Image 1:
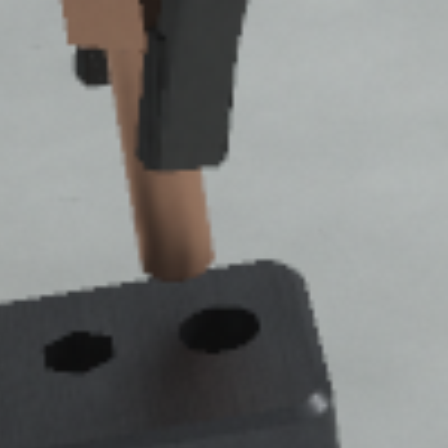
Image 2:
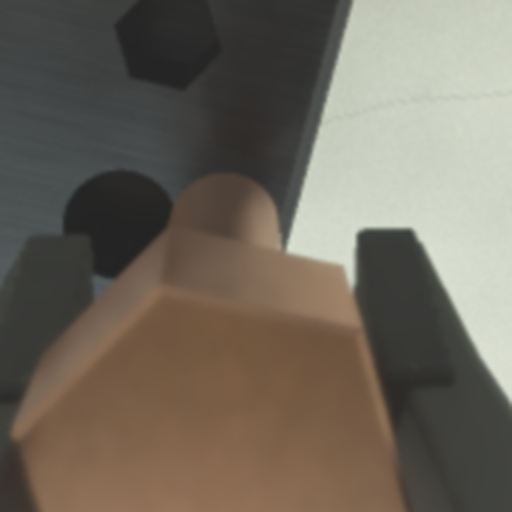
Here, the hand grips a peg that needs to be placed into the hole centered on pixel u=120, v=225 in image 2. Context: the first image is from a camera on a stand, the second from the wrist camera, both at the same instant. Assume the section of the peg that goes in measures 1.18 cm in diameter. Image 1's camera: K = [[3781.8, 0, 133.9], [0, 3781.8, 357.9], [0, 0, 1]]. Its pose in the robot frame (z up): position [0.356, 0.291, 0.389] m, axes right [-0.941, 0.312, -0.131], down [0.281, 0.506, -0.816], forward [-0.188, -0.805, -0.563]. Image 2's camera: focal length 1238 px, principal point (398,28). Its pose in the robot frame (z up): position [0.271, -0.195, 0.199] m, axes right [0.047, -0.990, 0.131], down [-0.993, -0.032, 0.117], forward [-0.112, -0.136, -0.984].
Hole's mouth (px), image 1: (219,329)
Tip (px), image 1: (178,263)
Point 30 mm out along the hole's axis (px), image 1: (195,167)
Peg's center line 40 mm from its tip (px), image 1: (144,45)
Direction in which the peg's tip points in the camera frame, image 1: [0.14, 0.81, 0.56]
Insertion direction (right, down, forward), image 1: [0.13, 0.82, 0.56]
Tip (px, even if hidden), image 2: (224,223)
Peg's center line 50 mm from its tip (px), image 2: (218,412)
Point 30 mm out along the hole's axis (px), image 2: (90,315)
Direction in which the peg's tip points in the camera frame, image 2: [-0.13, -0.11, 0.98]
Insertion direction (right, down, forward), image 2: [-0.13, -0.12, 0.98]
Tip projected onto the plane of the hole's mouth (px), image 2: (224,209)
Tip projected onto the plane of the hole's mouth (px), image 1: (182,295)
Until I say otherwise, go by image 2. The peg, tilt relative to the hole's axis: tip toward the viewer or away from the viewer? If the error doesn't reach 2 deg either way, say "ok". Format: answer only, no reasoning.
ok
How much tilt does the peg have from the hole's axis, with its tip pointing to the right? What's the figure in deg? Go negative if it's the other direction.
0
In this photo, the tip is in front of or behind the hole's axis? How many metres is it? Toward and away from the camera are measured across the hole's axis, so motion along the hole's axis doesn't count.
In front, 0.0037 m
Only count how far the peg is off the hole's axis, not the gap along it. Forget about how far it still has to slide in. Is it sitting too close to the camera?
Yes
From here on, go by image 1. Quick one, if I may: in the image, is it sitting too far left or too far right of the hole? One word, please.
left
